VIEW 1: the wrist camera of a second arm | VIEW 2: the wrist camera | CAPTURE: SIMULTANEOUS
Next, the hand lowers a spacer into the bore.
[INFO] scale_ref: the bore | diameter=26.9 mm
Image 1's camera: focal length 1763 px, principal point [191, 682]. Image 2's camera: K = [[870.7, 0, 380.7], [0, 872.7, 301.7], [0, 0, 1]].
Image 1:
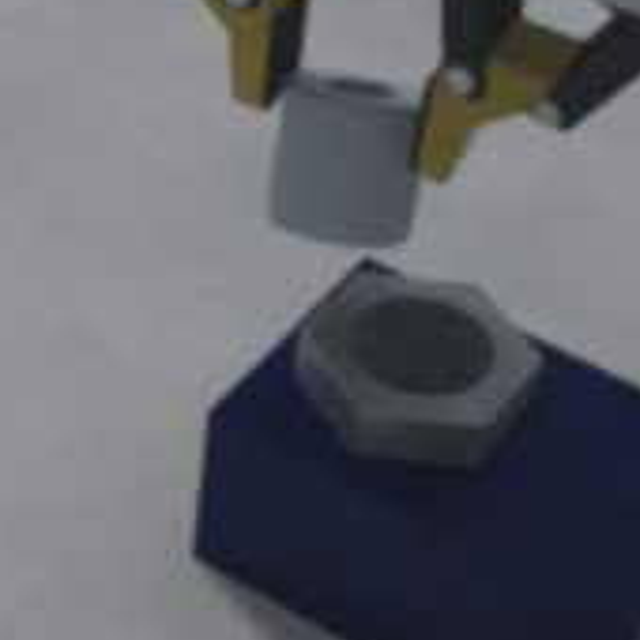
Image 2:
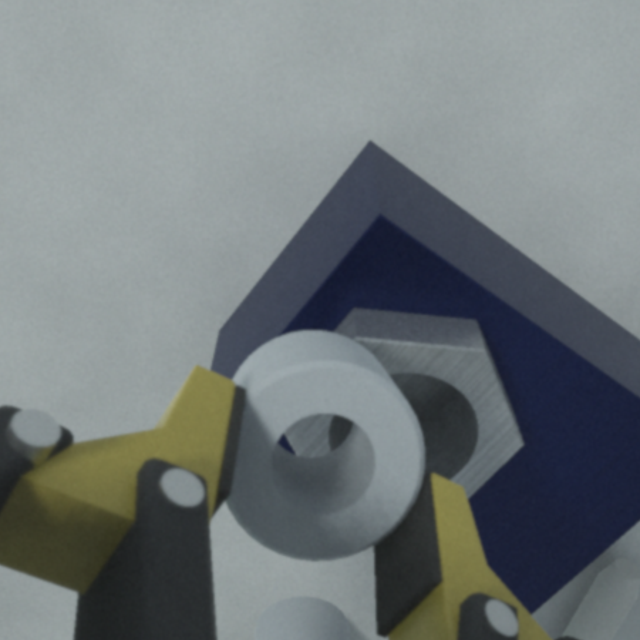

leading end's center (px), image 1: [337, 224]
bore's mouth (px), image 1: [421, 344]
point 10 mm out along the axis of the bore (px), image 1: [431, 301]
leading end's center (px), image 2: [311, 415]
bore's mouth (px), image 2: [403, 436]
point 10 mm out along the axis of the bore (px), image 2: [408, 472]
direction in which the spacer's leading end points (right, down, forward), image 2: [-0.14, -0.13, 0.98]
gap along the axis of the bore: 14.5 mm
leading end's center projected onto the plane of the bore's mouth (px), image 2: [312, 364]
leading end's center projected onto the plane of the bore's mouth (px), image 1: [326, 287]
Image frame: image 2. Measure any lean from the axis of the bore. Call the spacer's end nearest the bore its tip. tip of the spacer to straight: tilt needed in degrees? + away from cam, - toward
-20°
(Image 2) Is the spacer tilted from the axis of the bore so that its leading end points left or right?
left
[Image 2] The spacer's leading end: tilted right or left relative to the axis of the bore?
left
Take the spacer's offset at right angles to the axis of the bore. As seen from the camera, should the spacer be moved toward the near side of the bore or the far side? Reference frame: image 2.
far
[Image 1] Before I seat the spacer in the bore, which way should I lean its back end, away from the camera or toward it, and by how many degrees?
Toward the camera, by 21 degrees.
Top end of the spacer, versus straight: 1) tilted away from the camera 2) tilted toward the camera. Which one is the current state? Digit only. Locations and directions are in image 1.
1
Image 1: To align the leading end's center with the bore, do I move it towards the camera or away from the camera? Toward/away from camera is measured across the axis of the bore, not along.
towards
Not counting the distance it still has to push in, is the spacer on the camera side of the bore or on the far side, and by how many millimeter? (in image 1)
On the far side, 10.9 mm.
